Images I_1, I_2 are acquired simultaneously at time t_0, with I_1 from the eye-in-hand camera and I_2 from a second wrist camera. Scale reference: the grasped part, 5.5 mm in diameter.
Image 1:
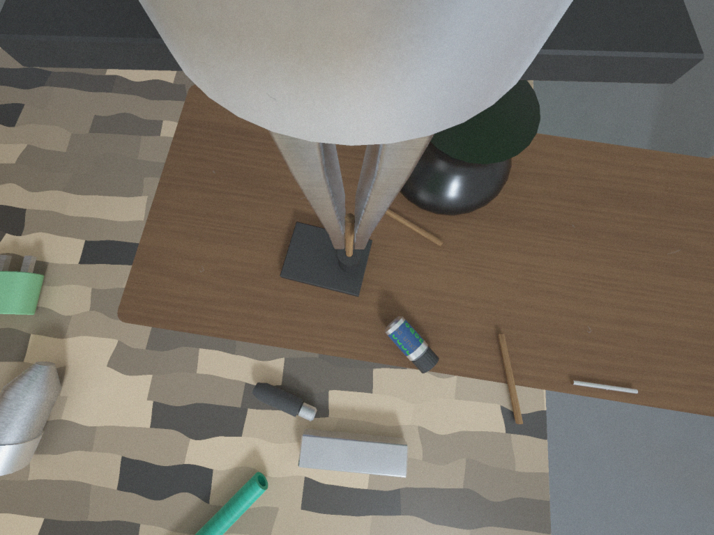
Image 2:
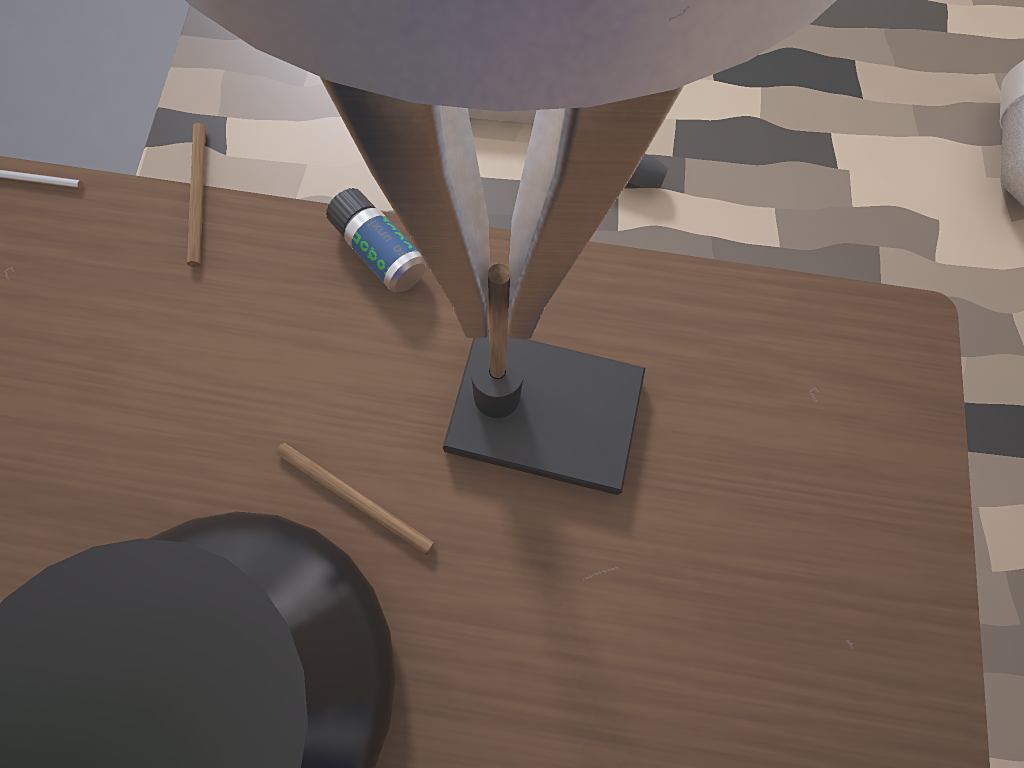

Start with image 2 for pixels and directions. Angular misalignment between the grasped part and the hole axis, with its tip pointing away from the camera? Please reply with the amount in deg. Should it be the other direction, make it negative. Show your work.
Tip at [497, 370]
50 mm back along its center line: [498, 313]
If it were straight, that would be at [498, 314]
The difference has a component of 0.8 px away from the camera
At about 3.35 px/mm, that's 0.8 / 3.35 = 0.2 mm
Its rear end leans asin(0.2 / 50) = 0° that way
Final answer: 0
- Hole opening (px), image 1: [349, 253]
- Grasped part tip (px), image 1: [349, 253]
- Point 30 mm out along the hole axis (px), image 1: [349, 241]
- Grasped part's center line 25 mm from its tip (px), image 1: [349, 244]
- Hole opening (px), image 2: [497, 371]
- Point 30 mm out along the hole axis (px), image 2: [498, 341]
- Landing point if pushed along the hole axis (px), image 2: [497, 370]
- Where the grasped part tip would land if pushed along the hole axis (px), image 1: [349, 253]
